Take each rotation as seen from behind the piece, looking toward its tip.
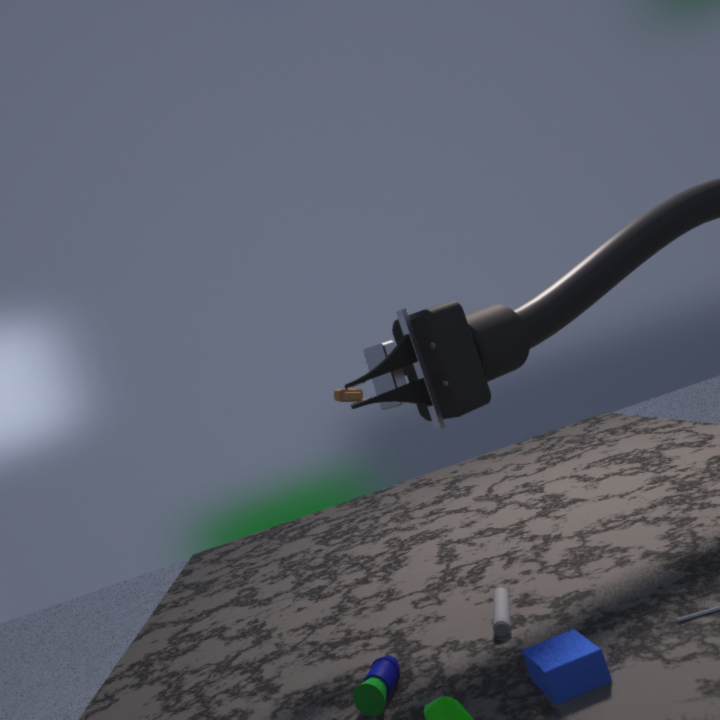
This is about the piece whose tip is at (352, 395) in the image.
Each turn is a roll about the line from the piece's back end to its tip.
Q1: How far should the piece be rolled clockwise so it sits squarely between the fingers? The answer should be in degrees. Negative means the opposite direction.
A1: 18
